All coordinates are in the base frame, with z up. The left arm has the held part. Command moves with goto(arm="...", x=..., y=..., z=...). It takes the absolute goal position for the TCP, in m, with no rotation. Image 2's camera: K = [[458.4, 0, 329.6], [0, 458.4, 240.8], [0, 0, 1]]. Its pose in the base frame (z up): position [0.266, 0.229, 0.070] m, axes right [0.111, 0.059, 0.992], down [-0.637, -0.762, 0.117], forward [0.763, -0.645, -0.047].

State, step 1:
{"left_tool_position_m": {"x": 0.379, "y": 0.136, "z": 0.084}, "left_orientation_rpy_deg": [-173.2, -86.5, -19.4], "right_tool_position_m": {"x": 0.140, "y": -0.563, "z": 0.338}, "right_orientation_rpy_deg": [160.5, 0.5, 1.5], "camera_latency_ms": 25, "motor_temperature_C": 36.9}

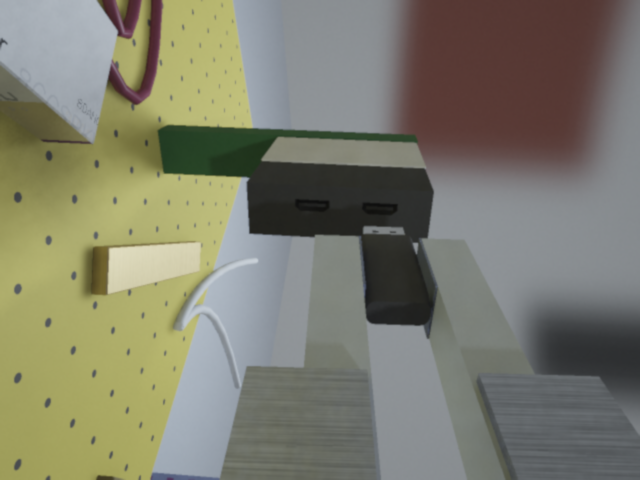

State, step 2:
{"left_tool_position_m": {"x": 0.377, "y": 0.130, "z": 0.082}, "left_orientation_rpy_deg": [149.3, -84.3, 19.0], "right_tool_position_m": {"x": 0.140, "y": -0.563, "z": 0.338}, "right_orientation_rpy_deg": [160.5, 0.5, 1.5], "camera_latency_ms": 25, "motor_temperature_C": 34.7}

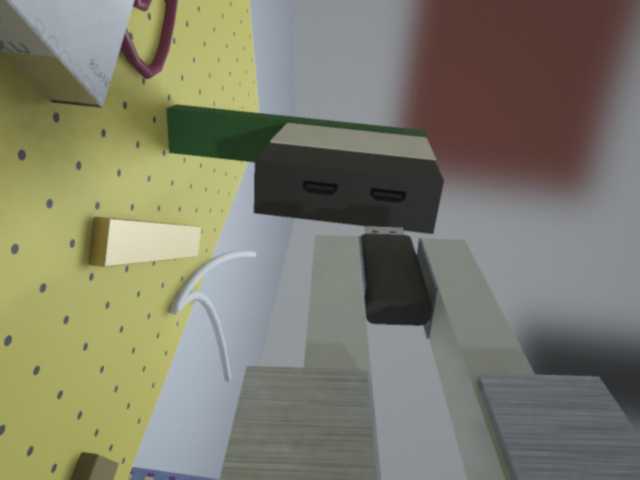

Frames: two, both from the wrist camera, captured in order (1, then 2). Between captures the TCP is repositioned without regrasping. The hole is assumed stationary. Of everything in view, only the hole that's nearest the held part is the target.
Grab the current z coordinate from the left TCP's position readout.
0.082 m
